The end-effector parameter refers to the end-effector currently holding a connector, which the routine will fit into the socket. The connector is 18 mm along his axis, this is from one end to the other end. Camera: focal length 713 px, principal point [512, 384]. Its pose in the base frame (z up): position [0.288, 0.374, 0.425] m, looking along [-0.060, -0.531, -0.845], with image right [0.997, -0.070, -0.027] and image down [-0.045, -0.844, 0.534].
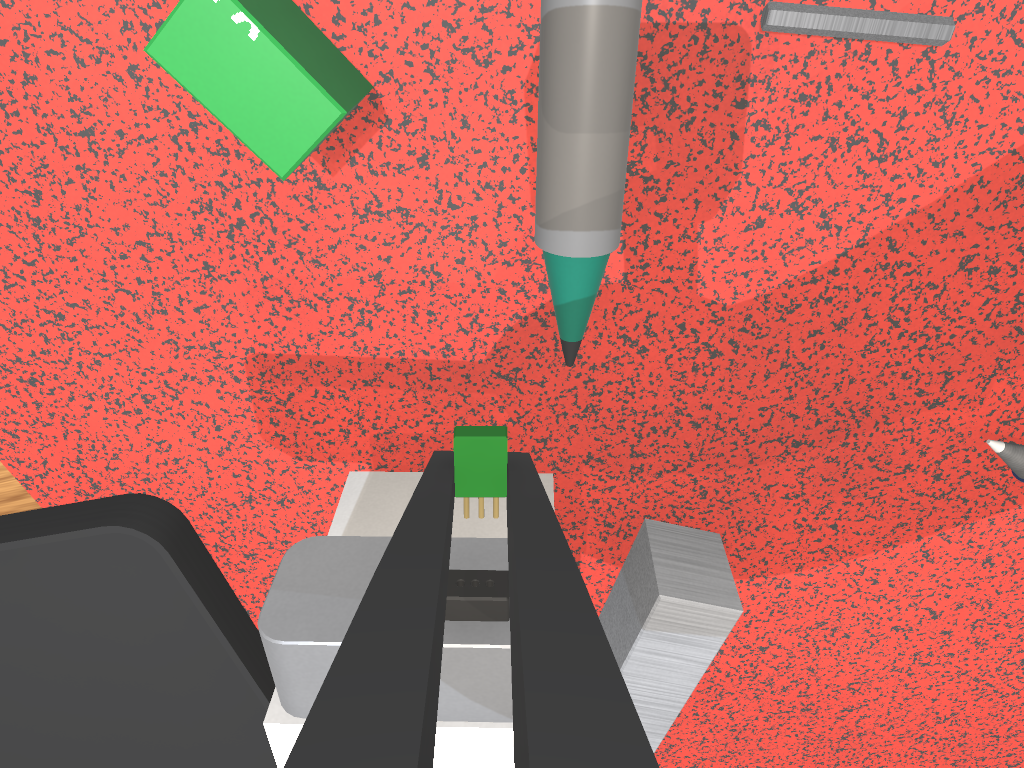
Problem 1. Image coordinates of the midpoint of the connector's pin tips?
[481, 516]
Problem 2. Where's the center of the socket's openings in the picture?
[475, 583]
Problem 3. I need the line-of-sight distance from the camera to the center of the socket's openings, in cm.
12.8 cm
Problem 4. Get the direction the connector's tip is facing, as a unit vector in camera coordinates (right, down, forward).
[-0.02, 0.86, 0.51]
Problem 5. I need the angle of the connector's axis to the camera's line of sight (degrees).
49°
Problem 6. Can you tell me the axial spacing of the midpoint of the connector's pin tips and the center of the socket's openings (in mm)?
9.2 mm
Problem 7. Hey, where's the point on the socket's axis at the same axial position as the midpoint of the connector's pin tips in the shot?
[473, 544]
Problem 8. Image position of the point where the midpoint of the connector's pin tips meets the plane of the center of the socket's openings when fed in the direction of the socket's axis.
[482, 554]
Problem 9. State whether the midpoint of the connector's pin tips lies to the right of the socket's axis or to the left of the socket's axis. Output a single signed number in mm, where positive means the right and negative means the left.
+1.6
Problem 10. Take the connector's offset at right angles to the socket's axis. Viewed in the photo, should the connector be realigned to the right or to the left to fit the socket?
Left
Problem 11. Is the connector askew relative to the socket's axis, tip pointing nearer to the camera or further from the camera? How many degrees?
nearer, 1°
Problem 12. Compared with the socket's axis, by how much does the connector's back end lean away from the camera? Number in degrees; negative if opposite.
+1
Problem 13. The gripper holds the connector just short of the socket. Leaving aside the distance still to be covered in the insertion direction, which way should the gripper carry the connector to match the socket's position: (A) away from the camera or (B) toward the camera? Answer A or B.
B
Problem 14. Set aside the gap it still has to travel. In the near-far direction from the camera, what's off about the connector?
It's too far from the camera.
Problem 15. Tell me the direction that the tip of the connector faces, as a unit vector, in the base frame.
[-0.08, -1.00, 0.03]
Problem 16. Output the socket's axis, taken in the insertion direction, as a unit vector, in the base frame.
[-0.06, -1.00, 0.00]
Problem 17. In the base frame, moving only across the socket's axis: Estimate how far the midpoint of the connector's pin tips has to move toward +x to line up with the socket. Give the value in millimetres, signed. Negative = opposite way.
-0.9
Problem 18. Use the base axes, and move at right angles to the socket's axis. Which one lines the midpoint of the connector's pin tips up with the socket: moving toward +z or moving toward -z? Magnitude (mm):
+z, 6.7 mm
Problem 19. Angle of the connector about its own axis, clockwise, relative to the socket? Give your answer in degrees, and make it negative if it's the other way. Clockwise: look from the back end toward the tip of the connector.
-3
